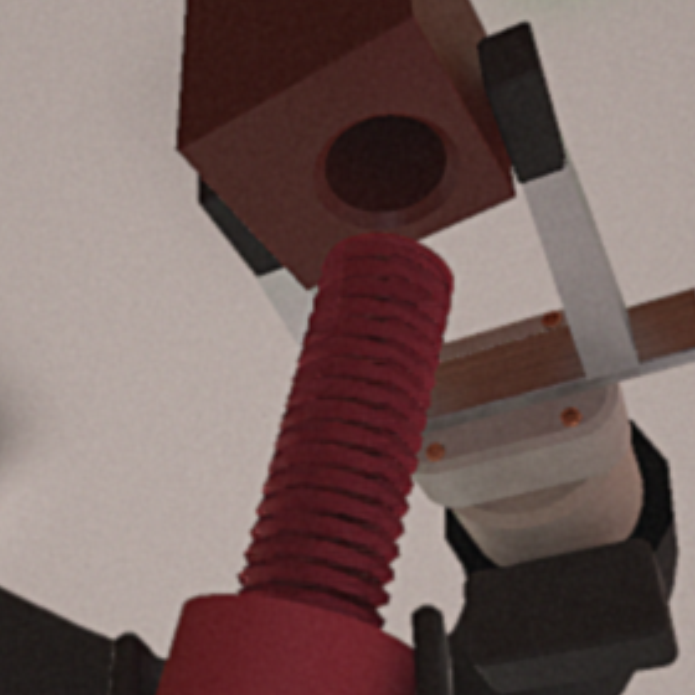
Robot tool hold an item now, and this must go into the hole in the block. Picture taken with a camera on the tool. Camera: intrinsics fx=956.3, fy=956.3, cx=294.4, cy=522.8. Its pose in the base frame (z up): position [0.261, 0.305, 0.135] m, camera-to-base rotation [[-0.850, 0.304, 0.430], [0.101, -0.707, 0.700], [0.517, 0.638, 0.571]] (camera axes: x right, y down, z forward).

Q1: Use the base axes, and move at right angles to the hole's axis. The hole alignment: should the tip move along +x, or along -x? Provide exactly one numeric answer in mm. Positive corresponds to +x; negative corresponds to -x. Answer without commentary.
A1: 2
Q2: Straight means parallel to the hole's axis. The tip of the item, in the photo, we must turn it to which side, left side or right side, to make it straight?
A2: left
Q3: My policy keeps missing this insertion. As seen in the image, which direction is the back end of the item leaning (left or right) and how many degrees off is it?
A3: Left, 15 degrees
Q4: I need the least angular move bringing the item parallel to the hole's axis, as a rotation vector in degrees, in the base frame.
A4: [-1, -5, -15]
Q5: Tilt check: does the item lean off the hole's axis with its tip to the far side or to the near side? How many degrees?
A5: 5° to the near side
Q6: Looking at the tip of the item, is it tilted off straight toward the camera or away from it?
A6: Toward
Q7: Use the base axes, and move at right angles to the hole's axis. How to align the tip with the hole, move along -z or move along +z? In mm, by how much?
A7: 6 mm +z
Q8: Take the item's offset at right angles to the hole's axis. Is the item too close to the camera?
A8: Yes.
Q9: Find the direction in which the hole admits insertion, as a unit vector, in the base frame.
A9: [-0.05, 0.95, -0.30]
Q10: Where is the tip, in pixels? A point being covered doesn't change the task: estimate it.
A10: (389, 274)
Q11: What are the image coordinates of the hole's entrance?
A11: (386, 174)
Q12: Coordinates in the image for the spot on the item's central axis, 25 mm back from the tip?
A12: (353, 423)
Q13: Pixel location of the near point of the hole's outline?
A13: (382, 124)
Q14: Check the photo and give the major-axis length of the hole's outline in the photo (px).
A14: 124
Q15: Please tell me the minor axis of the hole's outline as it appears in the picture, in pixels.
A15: 96
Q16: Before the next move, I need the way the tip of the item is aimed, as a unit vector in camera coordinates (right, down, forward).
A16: [0.23, -0.91, 0.35]
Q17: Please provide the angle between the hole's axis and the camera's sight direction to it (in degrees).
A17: 42
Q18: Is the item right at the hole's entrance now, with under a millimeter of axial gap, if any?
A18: No
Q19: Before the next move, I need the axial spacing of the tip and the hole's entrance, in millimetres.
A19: 28
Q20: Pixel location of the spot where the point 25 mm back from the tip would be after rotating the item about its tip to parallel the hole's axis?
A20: (401, 415)
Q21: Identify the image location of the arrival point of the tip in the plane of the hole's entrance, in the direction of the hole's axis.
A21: (379, 141)
